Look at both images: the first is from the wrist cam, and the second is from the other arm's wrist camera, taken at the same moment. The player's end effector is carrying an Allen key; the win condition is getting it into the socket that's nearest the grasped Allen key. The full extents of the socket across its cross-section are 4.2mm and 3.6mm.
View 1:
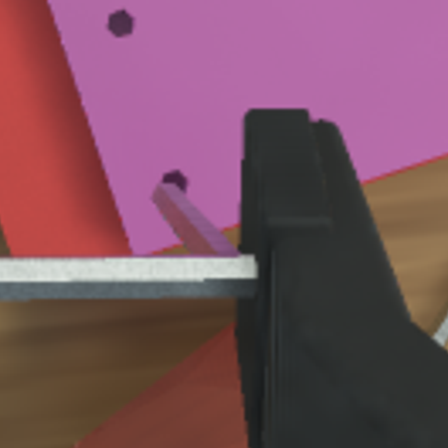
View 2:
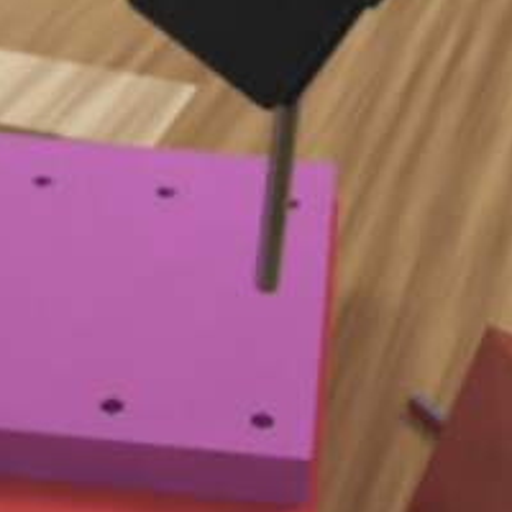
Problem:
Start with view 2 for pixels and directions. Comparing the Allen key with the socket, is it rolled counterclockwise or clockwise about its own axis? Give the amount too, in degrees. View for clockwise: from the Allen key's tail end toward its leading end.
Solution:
Can't tell exactly from this view: probably between 23 degrees clockwise and 6 degrees counterclockwise. A closer look or another angle would help.
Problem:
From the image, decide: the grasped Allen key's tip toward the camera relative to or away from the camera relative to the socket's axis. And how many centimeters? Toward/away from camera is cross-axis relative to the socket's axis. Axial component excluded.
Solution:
Toward, 0.29 cm
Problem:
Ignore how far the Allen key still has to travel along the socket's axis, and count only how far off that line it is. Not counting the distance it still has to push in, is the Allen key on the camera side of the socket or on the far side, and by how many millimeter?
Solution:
On the camera side, 2.9 mm.
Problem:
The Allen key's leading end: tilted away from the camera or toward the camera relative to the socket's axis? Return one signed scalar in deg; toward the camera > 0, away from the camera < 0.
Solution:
0
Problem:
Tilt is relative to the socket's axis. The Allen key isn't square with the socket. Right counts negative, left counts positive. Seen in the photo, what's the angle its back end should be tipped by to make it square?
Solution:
2°
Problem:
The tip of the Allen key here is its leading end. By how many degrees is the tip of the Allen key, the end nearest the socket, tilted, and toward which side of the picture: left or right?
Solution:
2° to the left
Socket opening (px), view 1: [174, 184]
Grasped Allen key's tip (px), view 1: [165, 196]
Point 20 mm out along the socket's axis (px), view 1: [185, 192]
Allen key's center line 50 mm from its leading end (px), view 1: [207, 247]
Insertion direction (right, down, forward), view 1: [0.02, -0.06, 1.00]
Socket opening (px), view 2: [262, 420]
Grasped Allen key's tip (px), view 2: [266, 287]
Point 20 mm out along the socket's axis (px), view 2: [269, 313]
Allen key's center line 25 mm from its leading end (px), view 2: [283, 142]
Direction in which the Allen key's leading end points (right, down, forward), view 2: [-0.09, 0.91, 0.41]
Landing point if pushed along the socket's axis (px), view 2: [256, 431]
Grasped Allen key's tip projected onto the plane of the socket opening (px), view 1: [153, 186]
